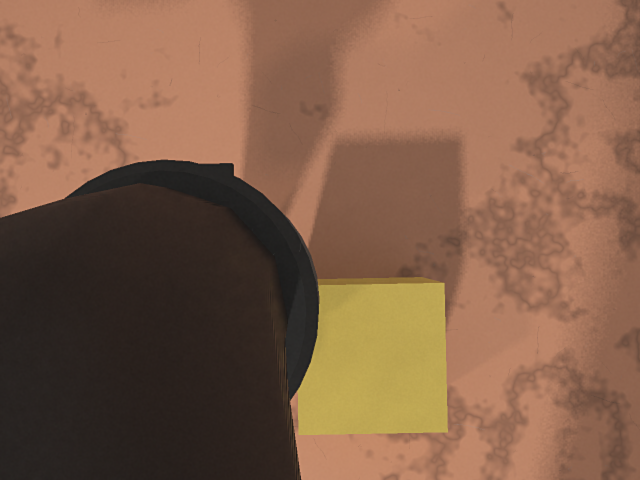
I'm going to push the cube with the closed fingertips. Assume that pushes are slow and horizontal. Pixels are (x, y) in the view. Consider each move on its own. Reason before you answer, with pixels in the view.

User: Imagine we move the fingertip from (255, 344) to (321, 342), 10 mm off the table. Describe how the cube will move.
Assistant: Center of mass: (366, 348)
The line of the push goes through the center of mass.
That leaves almost no lever to turn it.
Answer: It slides along with almost no turn.

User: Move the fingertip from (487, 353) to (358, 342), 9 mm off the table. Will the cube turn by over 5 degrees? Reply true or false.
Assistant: Center of mass: (366, 348)
The line of the push goes through the center of mass.
That leaves almost no lever to turn it.
Answer: false

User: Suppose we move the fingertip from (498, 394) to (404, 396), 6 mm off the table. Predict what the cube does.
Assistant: Center of mass: (366, 348)
Looking along the push, its line passes 27 mm left of the center of mass.
Pushing on the left turns it clockwise.
Answer: It slides, and turns clockwise by about 15° (seen from above).
